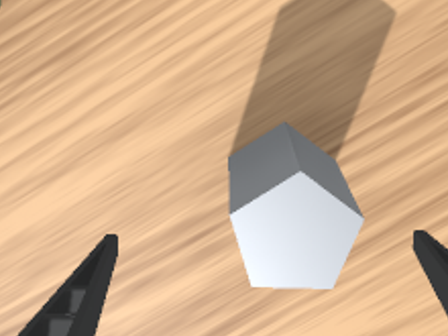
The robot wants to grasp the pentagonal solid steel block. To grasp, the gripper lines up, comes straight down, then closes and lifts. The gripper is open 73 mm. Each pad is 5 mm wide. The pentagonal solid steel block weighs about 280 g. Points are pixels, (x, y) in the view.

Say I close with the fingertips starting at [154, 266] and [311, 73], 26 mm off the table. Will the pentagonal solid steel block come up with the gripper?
No
